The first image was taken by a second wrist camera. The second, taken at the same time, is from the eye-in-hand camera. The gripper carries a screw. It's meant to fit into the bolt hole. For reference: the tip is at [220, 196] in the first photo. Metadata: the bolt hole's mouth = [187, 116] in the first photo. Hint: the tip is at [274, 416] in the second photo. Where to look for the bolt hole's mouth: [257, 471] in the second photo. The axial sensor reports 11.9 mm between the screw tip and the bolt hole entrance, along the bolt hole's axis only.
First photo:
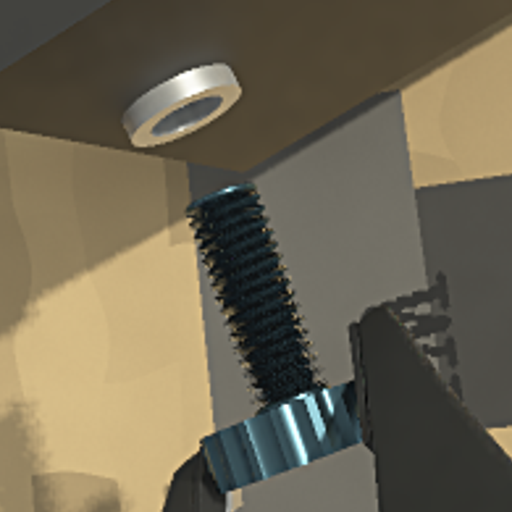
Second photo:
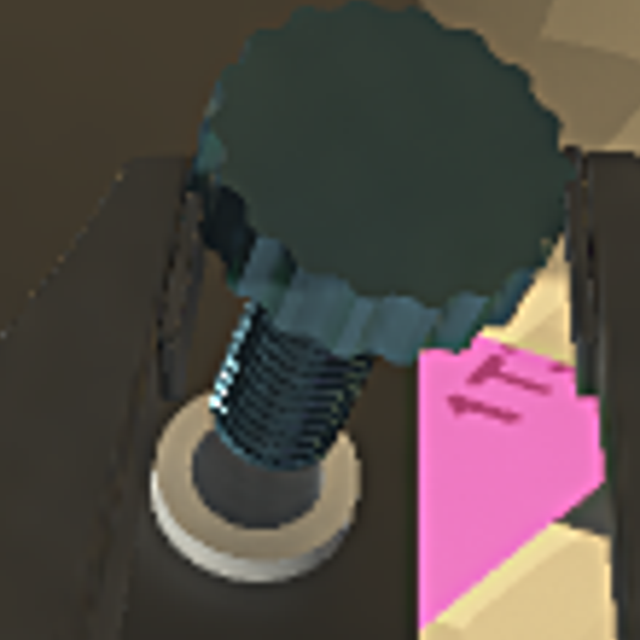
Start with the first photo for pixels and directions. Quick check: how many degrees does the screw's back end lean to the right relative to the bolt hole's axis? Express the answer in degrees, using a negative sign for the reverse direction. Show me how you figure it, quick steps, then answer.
Tip at [220, 196]
30 mm back along its center line: [303, 432]
If it were straight, that would be at [331, 419]
The difference has a component of 30.3 px to the left
At about 8.48 px/mm, that's 30.3 / 8.48 = 3.6 mm
Its back end leans asin(3.6 / 30) = 7° that way, so its tip points to the right
=> -7
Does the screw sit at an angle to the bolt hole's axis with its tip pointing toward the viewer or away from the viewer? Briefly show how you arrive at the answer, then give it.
If it were straight, the screw would be seen about 78° from end-on
It's seen about 80° from end-on
Its back end leans 80 - 78 = 2° away from the viewer, so its tip points toward the viewer
=> toward
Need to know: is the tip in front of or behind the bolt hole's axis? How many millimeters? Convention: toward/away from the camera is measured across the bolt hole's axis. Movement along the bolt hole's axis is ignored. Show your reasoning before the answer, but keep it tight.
The first photo: tip at [220, 196], bolt hole at [187, 116]
The second photo: tip at [274, 416], bolt hole at [257, 471]
Let g be the gap along the axis, d the offset away from the first photo's camera, and s the offset to the right in the first photo
s ≈ -0.8 mm
In the first photo it looks 10.8 mm out along the axis: 0.96 g + 0.27 d = 10.8
In the second photo it looks 4.2 mm out along the axis: 0.52 g + 0.84 d + 0.14 s = 4.2
Solving: g = 11.9 mm, d = -2.2 mm
=> in front, 2.2 mm
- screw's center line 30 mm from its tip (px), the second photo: [381, 177]
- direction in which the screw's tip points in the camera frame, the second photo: [-0.24, 0.53, 0.81]
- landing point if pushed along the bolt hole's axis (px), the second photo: [257, 499]
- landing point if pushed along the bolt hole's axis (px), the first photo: [179, 114]
